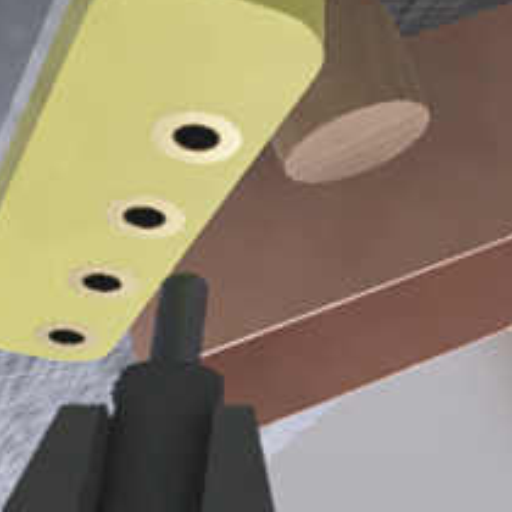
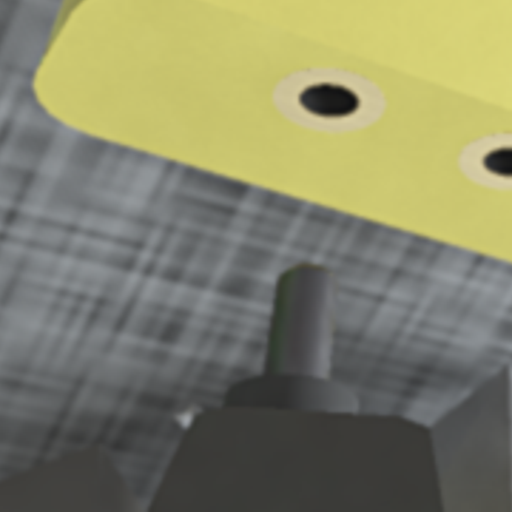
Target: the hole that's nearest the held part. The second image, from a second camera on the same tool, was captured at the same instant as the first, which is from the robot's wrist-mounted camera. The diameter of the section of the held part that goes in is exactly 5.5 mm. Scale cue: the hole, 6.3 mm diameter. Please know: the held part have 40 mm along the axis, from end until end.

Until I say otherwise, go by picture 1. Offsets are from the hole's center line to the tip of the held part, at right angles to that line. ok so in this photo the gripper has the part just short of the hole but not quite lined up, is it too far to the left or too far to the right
too far to the right
